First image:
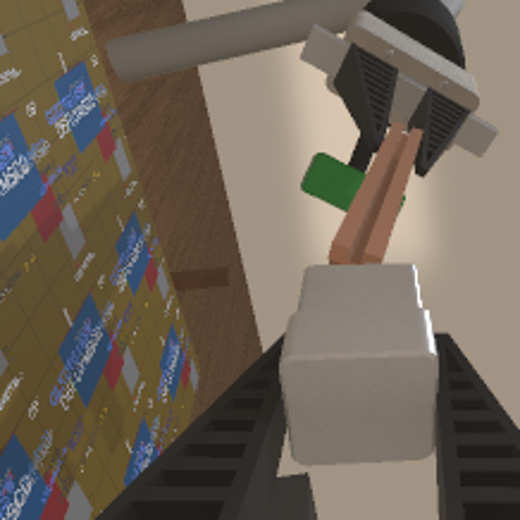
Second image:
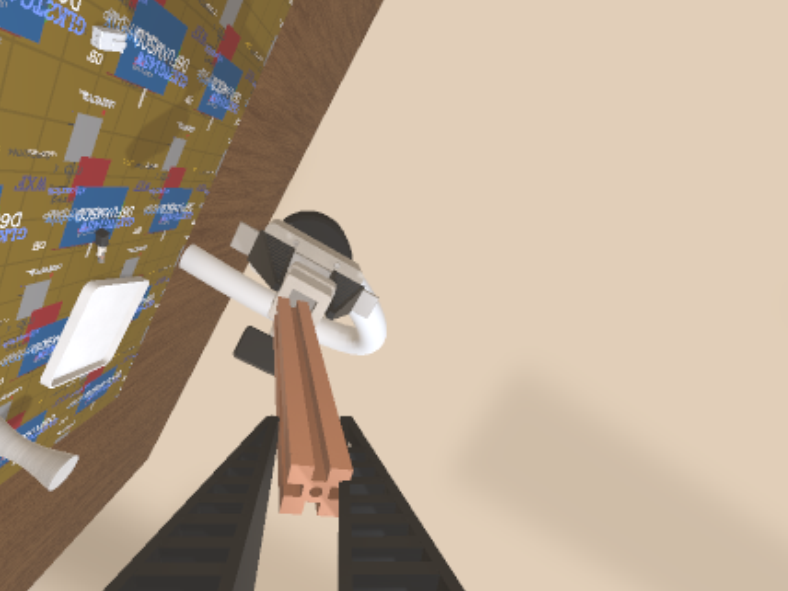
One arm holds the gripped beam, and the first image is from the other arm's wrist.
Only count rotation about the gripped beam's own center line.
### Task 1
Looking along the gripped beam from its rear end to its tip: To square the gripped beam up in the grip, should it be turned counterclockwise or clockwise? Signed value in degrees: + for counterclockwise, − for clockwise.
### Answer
13

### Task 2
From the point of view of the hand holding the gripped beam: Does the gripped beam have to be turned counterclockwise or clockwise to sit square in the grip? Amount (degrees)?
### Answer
Counterclockwise, 13 degrees

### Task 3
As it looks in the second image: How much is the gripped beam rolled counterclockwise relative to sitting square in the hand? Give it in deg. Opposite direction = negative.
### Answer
-13
